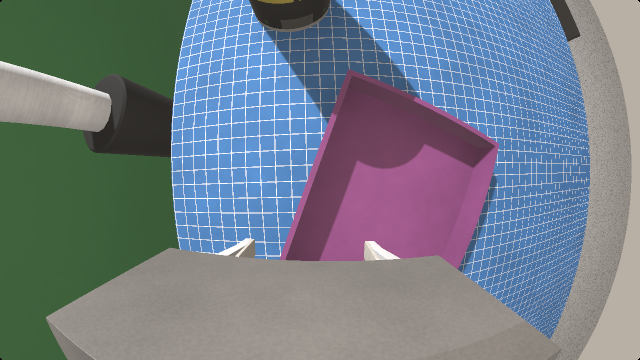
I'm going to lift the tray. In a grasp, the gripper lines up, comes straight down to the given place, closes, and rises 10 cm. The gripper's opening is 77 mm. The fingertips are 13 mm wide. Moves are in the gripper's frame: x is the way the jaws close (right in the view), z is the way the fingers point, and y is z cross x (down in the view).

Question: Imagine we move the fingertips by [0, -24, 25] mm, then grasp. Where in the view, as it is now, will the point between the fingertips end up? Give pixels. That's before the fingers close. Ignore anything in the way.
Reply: [311, 209]

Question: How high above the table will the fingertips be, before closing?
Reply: 7 mm

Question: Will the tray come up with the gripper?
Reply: Yes.

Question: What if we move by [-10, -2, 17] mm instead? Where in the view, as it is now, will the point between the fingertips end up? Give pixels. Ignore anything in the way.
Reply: [297, 239]

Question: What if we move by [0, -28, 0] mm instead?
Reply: [309, 210]

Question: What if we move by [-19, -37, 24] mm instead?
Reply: [285, 192]

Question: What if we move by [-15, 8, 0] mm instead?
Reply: [288, 259]

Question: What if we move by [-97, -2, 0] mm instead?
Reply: [185, 237]

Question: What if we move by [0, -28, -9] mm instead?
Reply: [308, 213]
